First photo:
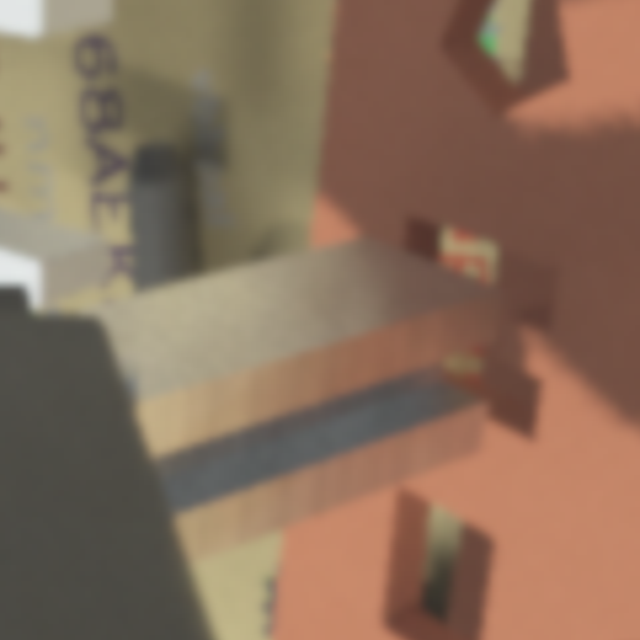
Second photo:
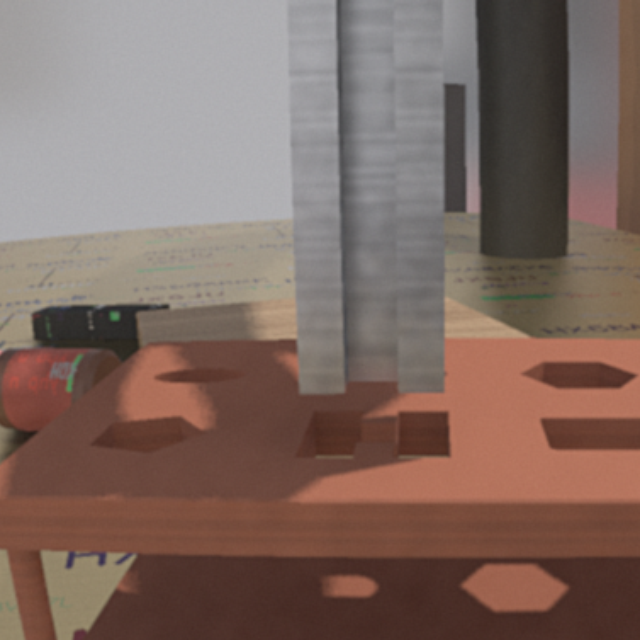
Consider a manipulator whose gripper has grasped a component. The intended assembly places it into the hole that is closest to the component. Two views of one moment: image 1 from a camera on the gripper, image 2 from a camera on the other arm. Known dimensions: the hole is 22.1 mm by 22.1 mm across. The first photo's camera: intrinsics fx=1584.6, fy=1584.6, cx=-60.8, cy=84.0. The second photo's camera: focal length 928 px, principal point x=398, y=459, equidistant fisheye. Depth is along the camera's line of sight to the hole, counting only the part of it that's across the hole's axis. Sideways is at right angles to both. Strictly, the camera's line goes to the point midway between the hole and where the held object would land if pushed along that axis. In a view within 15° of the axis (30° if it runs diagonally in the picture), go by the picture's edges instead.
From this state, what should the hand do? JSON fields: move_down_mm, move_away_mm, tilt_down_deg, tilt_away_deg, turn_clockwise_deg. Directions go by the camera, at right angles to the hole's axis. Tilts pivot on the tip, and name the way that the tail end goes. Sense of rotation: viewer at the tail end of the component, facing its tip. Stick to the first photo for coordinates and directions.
{"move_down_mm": -0.1, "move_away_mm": 0.1, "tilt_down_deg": 0, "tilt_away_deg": 0, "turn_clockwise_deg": 0}
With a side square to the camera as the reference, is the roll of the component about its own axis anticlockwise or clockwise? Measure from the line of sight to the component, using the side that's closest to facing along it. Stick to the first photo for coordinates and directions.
Clockwise
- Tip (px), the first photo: x=421, y=340
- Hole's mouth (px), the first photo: x=468, y=324
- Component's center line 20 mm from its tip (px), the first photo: x=304, y=377
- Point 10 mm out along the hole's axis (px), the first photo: x=415, y=341
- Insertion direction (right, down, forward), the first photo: [0.83, -0.12, 0.55]
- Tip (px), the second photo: x=375, y=374
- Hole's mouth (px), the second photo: x=377, y=432
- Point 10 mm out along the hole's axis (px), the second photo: x=375, y=368
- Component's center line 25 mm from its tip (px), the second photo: x=372, y=206
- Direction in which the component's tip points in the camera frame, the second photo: [0.01, 0.94, 0.34]
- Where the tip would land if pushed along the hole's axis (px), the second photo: x=377, y=432
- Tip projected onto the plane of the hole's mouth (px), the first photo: x=469, y=324
